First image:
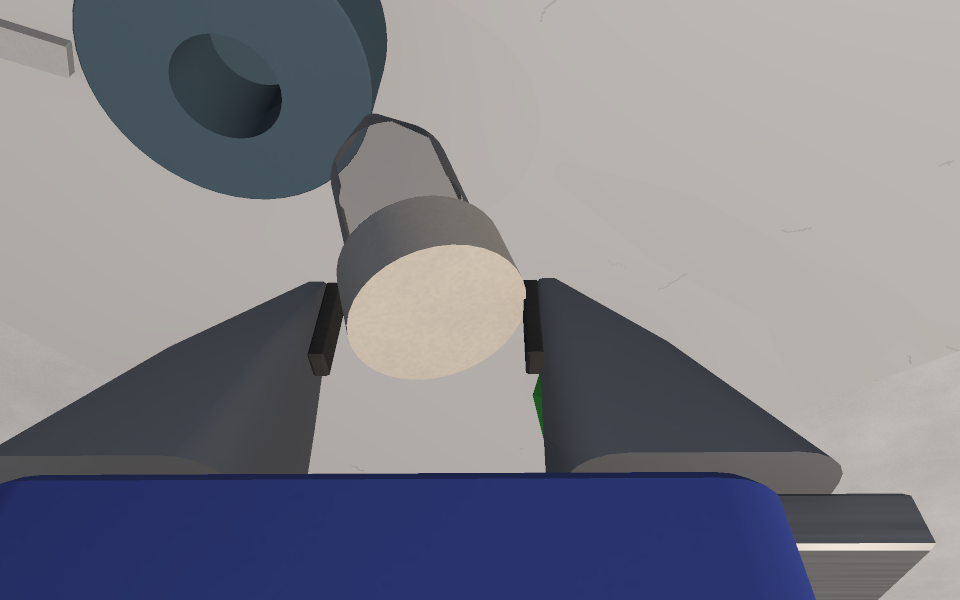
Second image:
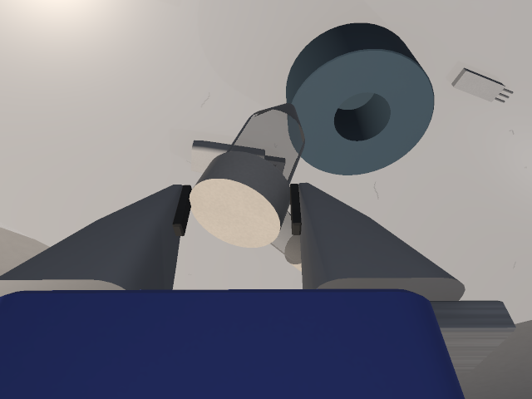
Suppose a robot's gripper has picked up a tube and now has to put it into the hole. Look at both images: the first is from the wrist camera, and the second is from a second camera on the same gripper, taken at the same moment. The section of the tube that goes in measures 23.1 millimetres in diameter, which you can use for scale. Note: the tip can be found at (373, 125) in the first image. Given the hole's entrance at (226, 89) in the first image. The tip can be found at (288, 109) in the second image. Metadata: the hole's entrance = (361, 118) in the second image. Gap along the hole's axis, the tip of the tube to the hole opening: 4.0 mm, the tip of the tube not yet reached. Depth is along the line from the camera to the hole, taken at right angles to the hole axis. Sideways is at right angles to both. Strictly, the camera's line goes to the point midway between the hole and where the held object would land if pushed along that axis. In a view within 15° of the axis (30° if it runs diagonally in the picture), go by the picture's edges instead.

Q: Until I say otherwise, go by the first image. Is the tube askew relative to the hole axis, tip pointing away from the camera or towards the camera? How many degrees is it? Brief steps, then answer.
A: Tip at (373, 125)
50 mm back along its center line: (423, 271)
If it were straight, that would be at (333, 279)
The difference has a component of 36.3 px towards the camera
At about 4.71 px/mm, that's 36.3 / 4.71 = 7.7 mm
Its back end leans asin(7.7 / 50) = 9° that way, so its tip points away from the camera
=> away, 9 degrees

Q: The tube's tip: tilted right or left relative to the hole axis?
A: left

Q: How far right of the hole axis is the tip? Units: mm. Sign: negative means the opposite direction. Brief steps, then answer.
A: Tip at (373, 125), hole at (226, 89)
Gap along the axis ≈ 4.0 mm
Pushed straight in, it lands at (375, 116)
Its miss has a component of 148.2 px right
Scale that way ≈ 4.91 px/mm
Offset = 148.2 / 4.91 = 30.2 mm
=> 30.2

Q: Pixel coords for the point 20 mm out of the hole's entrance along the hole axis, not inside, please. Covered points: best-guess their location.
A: (195, 136)

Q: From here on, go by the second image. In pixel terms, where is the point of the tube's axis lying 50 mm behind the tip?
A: (247, 190)

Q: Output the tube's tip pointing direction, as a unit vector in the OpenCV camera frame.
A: [0.30, -0.67, 0.68]

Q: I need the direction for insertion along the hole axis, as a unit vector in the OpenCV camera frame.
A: [0.01, -0.70, 0.71]

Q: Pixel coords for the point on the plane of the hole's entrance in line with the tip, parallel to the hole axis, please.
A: (288, 104)

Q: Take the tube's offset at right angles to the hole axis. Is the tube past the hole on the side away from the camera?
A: No
